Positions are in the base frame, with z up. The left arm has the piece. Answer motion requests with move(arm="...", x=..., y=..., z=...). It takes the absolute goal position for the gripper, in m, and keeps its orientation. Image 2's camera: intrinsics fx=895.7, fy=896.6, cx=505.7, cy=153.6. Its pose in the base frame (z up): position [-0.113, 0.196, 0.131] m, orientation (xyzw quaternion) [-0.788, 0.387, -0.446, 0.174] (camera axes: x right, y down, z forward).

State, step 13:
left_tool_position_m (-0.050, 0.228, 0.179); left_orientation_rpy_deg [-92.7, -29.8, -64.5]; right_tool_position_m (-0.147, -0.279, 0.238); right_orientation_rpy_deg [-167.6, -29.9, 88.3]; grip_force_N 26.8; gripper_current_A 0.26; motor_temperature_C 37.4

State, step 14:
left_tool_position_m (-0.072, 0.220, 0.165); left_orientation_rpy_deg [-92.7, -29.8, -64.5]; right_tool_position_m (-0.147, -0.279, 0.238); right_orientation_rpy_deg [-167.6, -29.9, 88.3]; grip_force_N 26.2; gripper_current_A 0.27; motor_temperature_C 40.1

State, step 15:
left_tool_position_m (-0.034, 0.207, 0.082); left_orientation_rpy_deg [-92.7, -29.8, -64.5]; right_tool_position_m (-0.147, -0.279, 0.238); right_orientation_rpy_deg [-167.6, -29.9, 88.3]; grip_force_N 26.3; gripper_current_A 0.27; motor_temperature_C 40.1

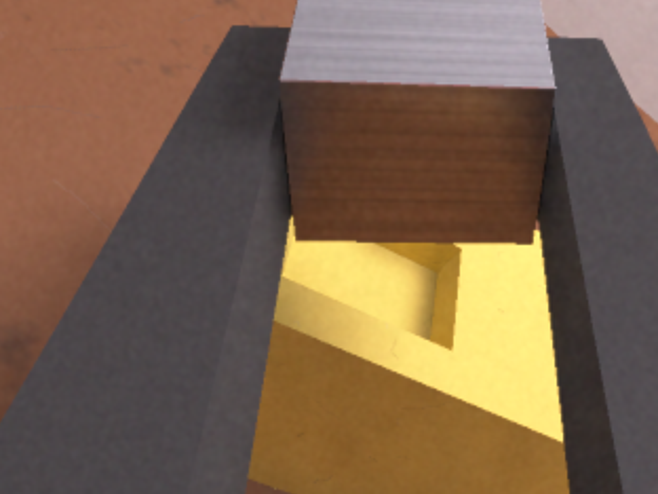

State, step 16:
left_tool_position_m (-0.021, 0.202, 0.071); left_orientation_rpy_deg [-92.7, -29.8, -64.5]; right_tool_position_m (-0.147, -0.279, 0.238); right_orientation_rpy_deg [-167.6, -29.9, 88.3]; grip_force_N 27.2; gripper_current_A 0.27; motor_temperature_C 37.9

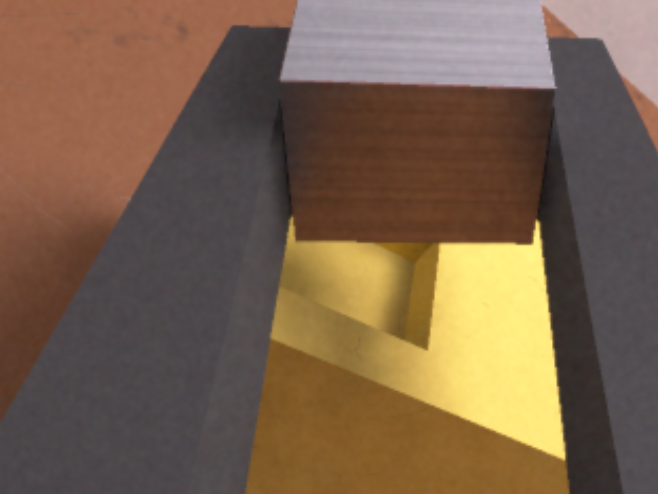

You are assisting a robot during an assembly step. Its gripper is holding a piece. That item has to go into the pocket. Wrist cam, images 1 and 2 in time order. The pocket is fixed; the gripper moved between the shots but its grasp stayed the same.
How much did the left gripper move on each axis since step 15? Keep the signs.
(0.013, -0.005, -0.011)
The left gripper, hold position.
move(arm="left", x=-0.021, y=0.202, z=0.071)
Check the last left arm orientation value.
[-92.7, -29.8, -64.5]
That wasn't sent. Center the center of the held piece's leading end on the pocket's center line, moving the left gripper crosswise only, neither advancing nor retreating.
move(arm="left", x=-0.022, y=0.204, z=0.071)
